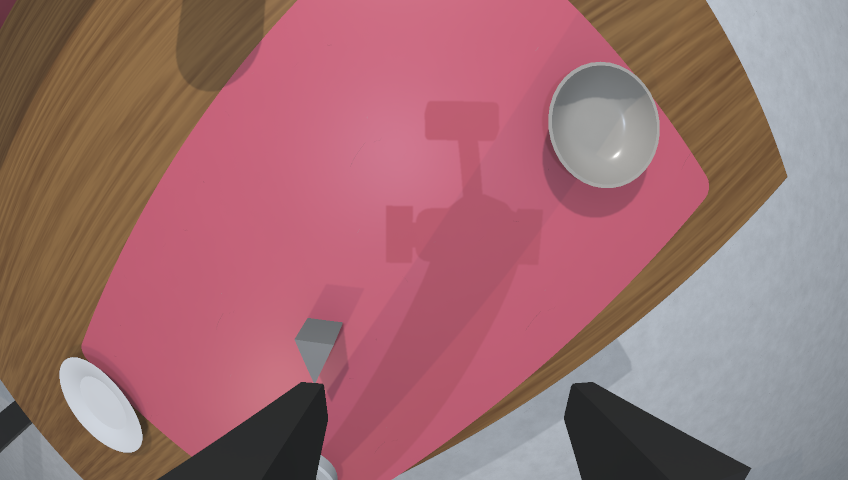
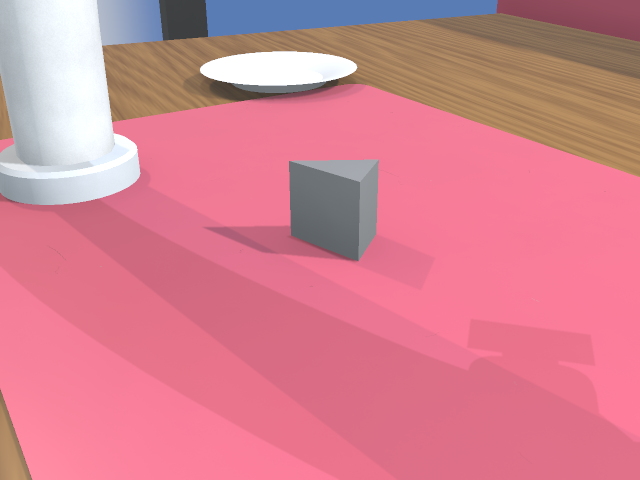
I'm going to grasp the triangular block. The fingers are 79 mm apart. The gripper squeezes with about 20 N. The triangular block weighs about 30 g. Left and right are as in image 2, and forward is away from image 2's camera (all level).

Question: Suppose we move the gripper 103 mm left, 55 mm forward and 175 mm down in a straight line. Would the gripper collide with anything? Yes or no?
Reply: No
